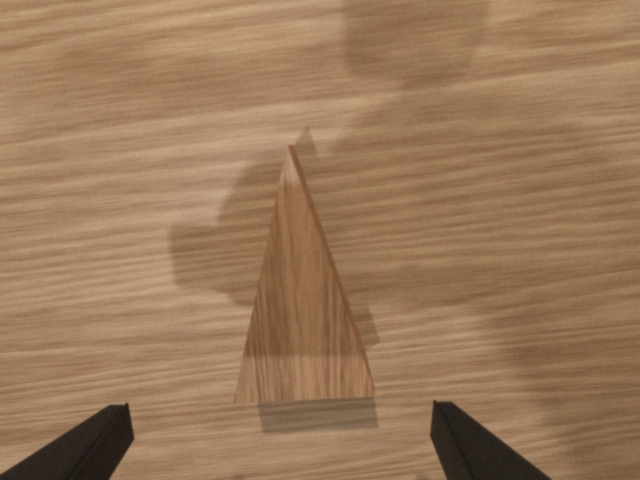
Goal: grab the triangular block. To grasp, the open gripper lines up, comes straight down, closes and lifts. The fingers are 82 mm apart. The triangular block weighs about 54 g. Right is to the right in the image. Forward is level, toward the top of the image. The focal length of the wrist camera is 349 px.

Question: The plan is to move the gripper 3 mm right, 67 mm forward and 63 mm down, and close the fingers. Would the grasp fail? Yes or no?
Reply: No

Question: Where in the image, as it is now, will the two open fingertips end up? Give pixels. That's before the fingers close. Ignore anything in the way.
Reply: [196, 160] and [402, 159]

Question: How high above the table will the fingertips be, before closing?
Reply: 7 mm
